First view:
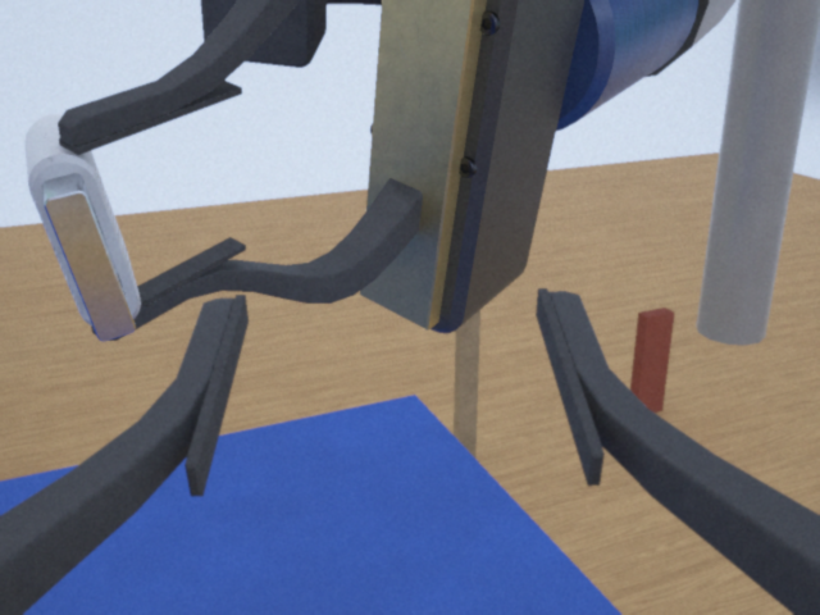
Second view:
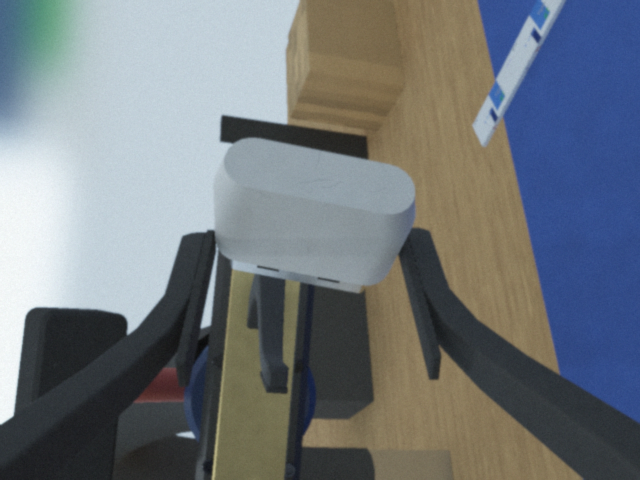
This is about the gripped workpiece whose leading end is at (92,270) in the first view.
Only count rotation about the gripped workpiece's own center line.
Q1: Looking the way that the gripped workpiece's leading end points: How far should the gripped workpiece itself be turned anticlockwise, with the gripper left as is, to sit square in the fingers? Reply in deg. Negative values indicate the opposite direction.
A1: 10.3
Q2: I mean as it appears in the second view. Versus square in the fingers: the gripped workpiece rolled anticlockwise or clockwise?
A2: Clockwise
